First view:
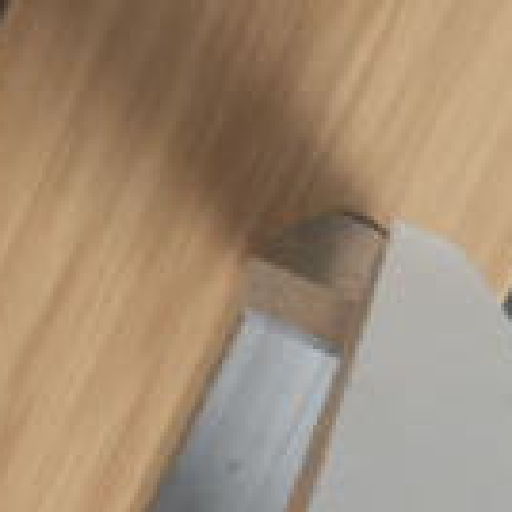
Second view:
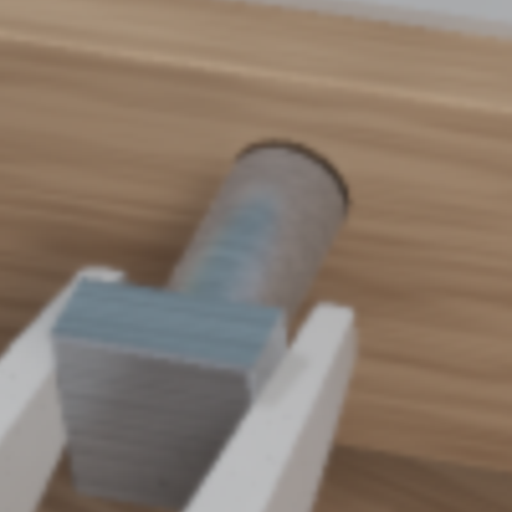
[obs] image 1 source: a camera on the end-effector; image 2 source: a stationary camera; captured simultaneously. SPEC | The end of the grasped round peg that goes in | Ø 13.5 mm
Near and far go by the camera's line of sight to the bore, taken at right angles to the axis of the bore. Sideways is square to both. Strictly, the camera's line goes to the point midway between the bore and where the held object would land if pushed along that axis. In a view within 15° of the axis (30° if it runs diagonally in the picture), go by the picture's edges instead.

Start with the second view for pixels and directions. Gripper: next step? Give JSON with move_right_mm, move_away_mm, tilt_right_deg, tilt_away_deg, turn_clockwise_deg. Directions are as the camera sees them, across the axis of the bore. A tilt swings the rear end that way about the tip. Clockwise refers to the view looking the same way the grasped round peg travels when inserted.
{"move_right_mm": -0.1, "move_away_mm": 0.0, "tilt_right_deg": 0, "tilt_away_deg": 0, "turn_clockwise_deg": 0}
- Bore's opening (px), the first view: x=331, y=278
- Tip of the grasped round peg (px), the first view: x=330, y=284
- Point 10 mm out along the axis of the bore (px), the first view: x=330, y=321
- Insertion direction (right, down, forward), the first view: [0.00, -0.26, 0.97]
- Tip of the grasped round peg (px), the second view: x=286, y=198
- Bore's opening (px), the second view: x=289, y=190
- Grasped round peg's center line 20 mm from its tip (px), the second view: x=225, y=312
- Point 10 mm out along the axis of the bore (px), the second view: x=260, y=246
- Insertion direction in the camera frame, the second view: [0.25, -0.66, 0.71]
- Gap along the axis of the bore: 1 mm
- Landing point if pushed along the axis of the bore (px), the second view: x=290, y=190
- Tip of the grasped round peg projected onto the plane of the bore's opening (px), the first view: x=330, y=278
